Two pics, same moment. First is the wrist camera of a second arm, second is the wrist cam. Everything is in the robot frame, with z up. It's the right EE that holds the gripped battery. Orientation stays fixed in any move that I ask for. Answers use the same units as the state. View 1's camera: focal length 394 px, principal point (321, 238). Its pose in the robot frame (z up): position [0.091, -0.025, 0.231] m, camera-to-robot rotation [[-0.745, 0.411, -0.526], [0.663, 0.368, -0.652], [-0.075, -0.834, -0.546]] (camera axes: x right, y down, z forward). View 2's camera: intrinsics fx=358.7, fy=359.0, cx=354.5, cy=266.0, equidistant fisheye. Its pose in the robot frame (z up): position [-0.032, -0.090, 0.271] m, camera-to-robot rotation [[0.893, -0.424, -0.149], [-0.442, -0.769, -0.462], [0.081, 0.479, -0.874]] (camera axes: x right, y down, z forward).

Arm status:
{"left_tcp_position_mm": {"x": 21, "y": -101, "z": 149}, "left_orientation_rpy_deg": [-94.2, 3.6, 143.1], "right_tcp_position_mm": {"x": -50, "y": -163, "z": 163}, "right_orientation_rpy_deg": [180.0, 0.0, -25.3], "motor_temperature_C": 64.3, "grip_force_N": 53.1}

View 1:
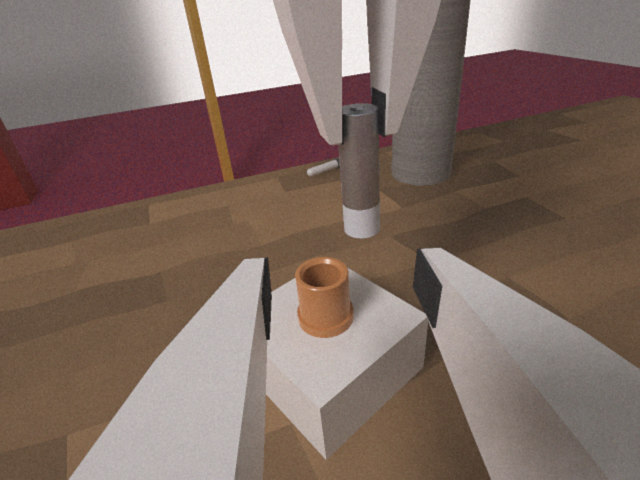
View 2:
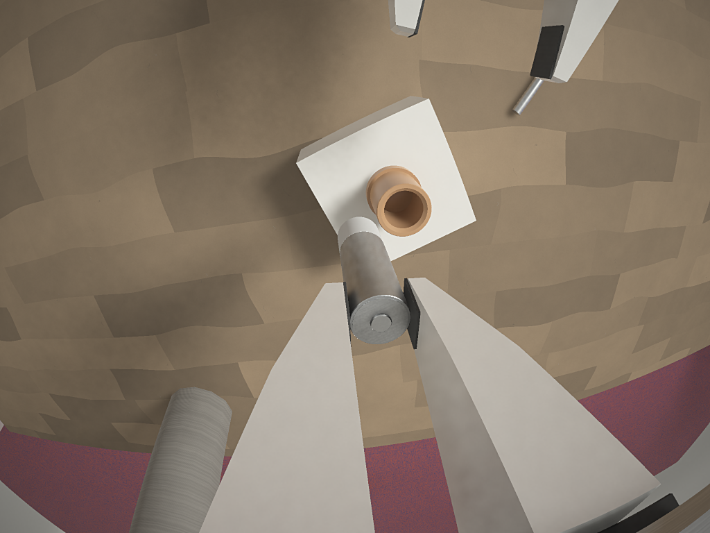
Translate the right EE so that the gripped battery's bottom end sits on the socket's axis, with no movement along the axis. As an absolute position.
{"x": -23, "y": -171, "z": 163}

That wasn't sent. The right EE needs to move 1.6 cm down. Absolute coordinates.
{"x": -50, "y": -163, "z": 147}
